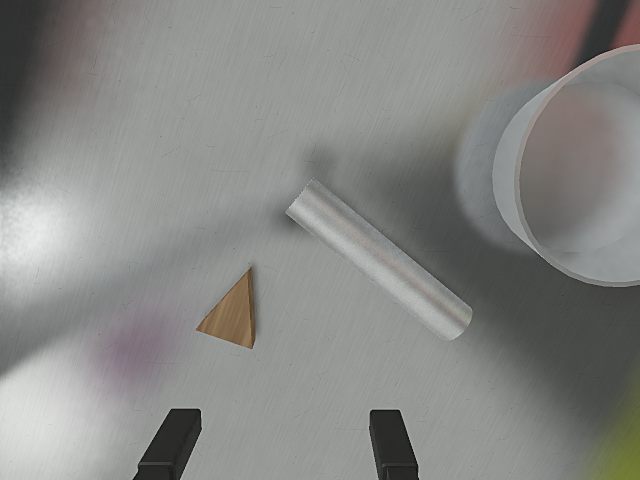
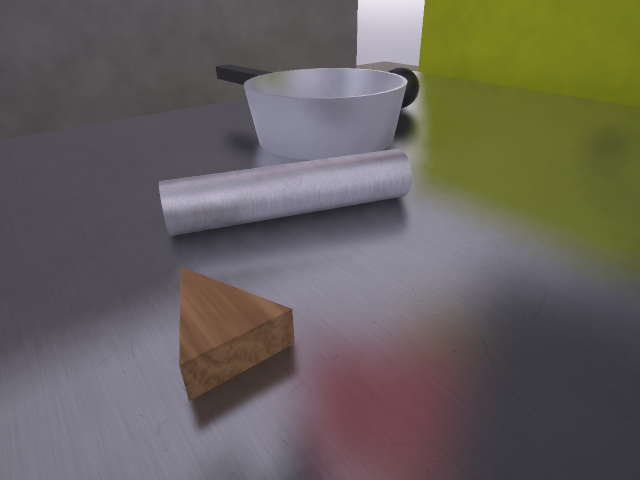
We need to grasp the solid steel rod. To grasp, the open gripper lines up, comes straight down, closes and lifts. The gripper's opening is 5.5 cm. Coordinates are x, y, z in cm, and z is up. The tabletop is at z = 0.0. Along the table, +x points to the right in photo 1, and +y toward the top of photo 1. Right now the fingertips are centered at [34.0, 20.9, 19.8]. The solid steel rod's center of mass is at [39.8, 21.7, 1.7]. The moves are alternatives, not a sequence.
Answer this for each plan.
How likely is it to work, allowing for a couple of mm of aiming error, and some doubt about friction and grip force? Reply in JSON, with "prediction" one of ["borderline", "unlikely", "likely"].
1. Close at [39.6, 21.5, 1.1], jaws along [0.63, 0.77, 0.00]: {"prediction": "likely"}
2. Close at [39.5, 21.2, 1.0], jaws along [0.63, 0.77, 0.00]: {"prediction": "likely"}
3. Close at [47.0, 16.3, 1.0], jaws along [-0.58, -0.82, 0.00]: {"prediction": "unlikely"}
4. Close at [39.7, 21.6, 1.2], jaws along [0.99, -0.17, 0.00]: {"prediction": "unlikely"}
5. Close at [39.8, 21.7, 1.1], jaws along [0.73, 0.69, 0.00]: {"prediction": "likely"}
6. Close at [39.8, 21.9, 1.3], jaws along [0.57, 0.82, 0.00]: {"prediction": "likely"}
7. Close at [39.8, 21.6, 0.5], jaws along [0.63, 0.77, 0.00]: {"prediction": "likely"}
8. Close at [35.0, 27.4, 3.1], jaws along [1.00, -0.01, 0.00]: {"prediction": "unlikely"}
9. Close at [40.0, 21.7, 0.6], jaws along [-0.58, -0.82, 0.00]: {"prediction": "likely"}
